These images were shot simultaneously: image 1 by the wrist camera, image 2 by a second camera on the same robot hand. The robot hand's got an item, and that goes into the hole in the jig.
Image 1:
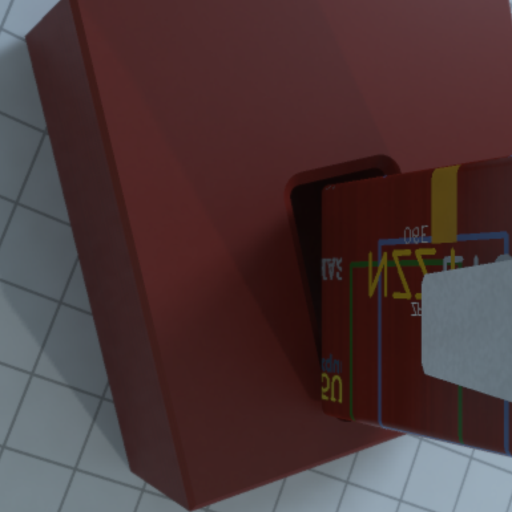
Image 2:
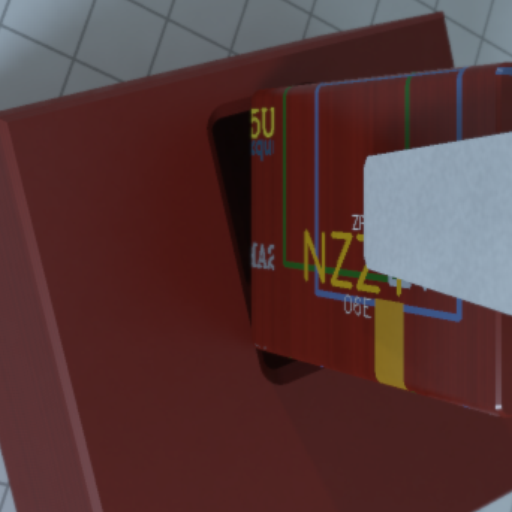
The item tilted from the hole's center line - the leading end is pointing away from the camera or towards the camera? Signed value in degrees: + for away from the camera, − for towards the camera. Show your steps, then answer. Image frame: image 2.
Leading end at (301, 218)
10 mm back along its center line: (339, 221)
If it were straight, that would be at (343, 219)
The difference has a component of 3.0 px towards the camera
At about 5.8 px/mm, that's 3.0 / 5.8 = 0.5 mm
Its rear end leans asin(0.5 / 10) = 3° that way, so its leading end points away from the camera
So: 3

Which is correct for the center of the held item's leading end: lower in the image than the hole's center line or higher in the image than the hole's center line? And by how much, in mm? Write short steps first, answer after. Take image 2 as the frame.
Leading end at (301, 218), hole at (296, 231)
Gap along the axis ≈ 1.0 mm
Pushed straight in, it lands at (298, 218)
Its miss has a component of 13.7 px up in the image
Scale that way ≈ 6.8 px/mm
Offset = 13.7 / 6.8 = 2.0 mm
So: Higher, 2.0 mm

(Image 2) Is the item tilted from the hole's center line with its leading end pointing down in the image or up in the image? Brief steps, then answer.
Leading end at (301, 218)
10 mm back along its center line: (339, 221)
If it were straight, that would be at (343, 219)
The difference has a component of 1.9 px down in the image
At about 7.19 px/mm, that's 1.9 / 7.19 = 0.3 mm
Its rear end leans asin(0.3 / 10) = 2° that way, so its leading end points up in the image
So: Up

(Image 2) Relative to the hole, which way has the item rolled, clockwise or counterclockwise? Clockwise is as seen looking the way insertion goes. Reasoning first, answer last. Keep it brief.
Across its leading end, its midline runs from (301, 342) to (301, 94)
Matched to the hole, that would run from (327, 336) to (275, 97)
So it's rolled about 14° clockwise
So: Clockwise
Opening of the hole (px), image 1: (365, 287)
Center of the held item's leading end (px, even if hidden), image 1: (366, 299)
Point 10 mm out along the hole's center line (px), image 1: (396, 289)
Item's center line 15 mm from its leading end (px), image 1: (418, 301)
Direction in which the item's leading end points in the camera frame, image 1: [-0.47, 0.00, 0.88]
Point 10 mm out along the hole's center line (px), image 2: (337, 233)
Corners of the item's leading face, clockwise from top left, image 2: (252, 92), (349, 95), (349, 338), (252, 346)
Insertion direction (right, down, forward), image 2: [-0.52, 0.02, 0.86]
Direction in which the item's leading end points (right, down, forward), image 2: [-0.47, 0.00, 0.88]
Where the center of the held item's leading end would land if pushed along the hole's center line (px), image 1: (363, 299)

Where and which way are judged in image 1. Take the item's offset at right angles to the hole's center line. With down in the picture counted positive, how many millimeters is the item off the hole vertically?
2.0 mm
